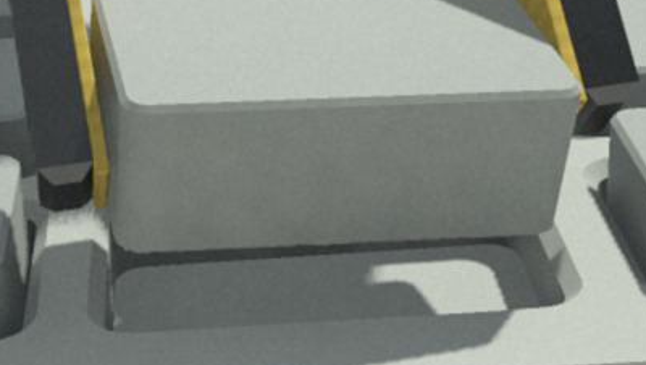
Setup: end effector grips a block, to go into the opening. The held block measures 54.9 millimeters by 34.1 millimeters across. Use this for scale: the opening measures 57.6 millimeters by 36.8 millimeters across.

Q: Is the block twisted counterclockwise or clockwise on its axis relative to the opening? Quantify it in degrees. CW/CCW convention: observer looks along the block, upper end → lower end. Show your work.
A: Across its lower end, its midline runs from [105, 181] to [508, 164]
Matched to the opening, that would run from [104, 164] to [516, 180]
So it's rolled about 8° counterclockwise
Answer: 8° counterclockwise
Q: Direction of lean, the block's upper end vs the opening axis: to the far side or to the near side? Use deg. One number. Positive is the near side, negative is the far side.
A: 7
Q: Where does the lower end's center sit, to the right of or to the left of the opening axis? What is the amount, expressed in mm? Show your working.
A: Lower end at [309, 172], opening at [320, 243]
Gap along the axis ≈ 10.8 mm
Pushed straight in, it lands at [312, 245]
Its miss has a component of 8.4 px left
Scale that way ≈ 7.61 px/mm
Offset = 8.4 / 7.61 = 1.1 mm
Answer: 1.1 mm left
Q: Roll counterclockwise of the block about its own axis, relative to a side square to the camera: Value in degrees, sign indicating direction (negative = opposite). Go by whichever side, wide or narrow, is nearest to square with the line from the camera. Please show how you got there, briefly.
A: Across its lower end, its midline runs from [105, 181] to [508, 164]
Square to the camera, that would run from [107, 150] to [519, 196]
So it's rolled about 16° counterclockwise
Answer: 16
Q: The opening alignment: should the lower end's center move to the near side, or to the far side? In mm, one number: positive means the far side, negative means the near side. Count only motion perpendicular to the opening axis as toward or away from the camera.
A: 0.6
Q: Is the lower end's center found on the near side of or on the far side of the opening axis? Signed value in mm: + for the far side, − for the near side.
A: -0.6
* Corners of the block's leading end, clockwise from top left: [91, 117], [470, 102], [551, 234], [122, 253]
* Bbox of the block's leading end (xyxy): [91, 102, 551, 253]
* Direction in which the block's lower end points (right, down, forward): [-0.01, 0.84, 0.55]
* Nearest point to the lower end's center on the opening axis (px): [317, 170]
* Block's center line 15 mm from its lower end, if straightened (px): [304, 65]
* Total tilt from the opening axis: 10°
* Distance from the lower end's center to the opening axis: 1.3 mm
